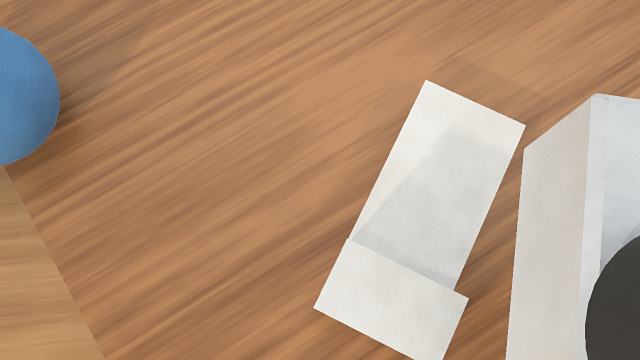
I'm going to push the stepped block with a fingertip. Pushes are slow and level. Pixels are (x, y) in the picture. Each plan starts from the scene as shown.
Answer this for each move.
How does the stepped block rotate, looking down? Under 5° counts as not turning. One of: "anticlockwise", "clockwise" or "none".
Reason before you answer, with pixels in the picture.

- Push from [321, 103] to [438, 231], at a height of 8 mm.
Center of mass: [407, 251]
Looking along the push, its line passes 18 mm left of the center of mass.
Pushing on the left turns it clockwise.
Answer: clockwise

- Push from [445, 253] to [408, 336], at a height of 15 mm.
Center of mass: [407, 251]
Looking along the push, its line passes 16 mm left of the center of mass.
Pushing on the left turns it clockwise.
Answer: clockwise
